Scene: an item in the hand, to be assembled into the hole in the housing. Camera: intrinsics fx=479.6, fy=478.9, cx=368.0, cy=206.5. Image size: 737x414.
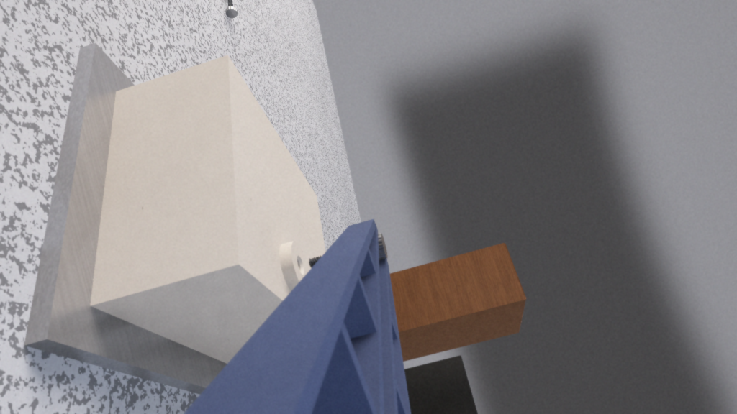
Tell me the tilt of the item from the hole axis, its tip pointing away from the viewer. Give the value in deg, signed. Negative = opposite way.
+1.0

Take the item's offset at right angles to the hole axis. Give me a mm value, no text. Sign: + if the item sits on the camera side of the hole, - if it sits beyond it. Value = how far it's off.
1.6

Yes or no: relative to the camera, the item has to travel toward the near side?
No

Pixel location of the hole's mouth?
(300, 265)

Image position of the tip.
(310, 263)

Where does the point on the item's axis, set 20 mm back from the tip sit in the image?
(379, 246)

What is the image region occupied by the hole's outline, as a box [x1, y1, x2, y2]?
[298, 257, 303, 272]

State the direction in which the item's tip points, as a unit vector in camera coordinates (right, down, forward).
[-0.96, 0.24, 0.12]

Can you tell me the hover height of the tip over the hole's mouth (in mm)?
3.2 mm

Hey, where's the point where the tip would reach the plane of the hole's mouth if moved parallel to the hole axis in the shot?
(299, 266)

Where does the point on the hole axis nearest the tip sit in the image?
(311, 262)
